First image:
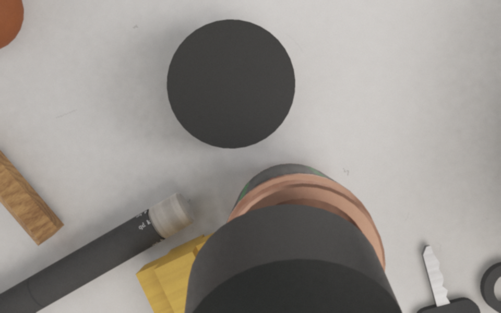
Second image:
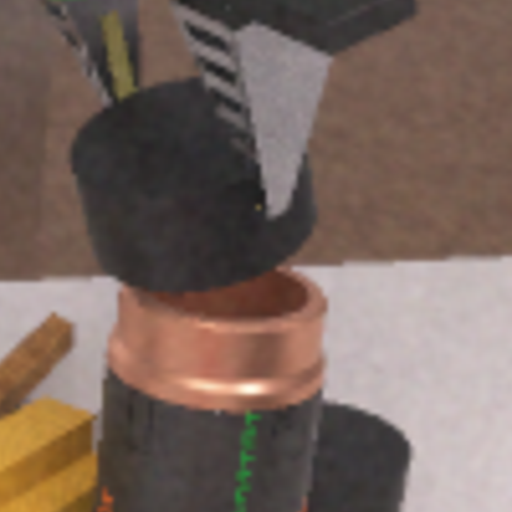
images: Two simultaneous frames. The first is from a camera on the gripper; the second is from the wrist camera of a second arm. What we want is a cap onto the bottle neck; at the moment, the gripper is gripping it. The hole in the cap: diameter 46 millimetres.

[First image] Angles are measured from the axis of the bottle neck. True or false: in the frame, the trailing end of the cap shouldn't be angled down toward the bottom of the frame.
True
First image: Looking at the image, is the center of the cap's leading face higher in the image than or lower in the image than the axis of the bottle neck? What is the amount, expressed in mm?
Lower, 3.3 mm
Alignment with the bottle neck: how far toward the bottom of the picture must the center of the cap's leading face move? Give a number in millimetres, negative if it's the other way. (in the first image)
-3.3
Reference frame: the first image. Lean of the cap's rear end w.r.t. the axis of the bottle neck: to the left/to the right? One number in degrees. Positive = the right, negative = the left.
3
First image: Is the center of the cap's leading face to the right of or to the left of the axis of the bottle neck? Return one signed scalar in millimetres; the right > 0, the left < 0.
-5.4
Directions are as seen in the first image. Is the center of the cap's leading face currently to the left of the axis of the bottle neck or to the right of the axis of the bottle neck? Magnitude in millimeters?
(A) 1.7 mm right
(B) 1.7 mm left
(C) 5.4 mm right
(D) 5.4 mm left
D
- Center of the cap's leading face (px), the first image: x=285, y=289
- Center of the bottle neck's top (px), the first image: x=303, y=265
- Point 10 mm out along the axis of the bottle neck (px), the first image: x=306, y=274
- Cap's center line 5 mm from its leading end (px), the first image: x=287, y=302
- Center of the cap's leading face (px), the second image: x=203, y=225
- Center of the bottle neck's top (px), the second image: x=224, y=286
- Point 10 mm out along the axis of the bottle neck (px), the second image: x=229, y=243
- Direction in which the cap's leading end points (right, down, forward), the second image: [0.16, 0.80, 0.58]
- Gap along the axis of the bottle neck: 12.5 mm
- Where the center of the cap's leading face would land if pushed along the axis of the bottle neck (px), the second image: x=198, y=280
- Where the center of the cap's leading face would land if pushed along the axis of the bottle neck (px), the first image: x=283, y=277
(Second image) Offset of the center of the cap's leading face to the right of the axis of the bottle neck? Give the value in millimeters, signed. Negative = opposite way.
-5.8
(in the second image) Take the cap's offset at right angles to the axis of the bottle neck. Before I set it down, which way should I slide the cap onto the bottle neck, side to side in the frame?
Right
